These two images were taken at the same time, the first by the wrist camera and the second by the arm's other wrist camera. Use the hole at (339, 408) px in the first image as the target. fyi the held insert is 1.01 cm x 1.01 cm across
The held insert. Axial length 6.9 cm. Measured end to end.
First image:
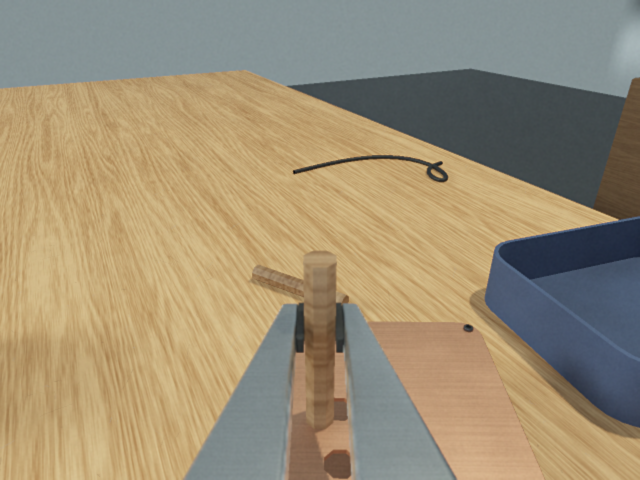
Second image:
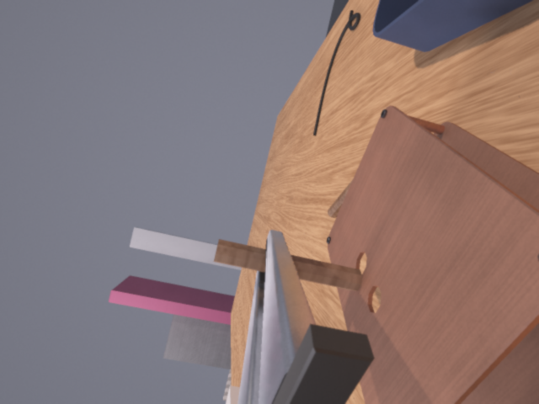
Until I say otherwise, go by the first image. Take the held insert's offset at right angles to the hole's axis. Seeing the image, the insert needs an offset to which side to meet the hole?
The right

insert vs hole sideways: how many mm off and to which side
7 mm, left

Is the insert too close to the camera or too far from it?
Too close

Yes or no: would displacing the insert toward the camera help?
No
